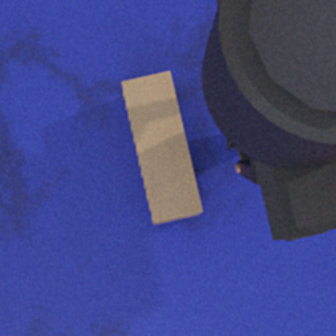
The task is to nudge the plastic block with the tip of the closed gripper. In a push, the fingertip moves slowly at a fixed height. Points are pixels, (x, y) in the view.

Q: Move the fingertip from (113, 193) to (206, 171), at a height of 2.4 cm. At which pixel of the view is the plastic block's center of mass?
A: (161, 151)

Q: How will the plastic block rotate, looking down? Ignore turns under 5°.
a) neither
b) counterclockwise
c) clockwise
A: b
